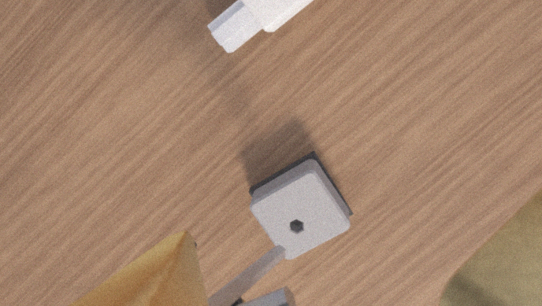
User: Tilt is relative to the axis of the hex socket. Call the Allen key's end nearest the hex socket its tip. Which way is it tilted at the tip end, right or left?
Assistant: right
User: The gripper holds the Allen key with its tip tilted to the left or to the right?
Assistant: The tip is tilted to the right.
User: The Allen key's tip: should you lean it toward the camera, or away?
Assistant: toward
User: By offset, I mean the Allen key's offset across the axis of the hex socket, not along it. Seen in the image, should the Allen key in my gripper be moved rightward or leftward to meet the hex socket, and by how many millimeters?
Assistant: Rightward, 4.3 mm
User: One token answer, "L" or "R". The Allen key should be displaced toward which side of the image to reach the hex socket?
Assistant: R
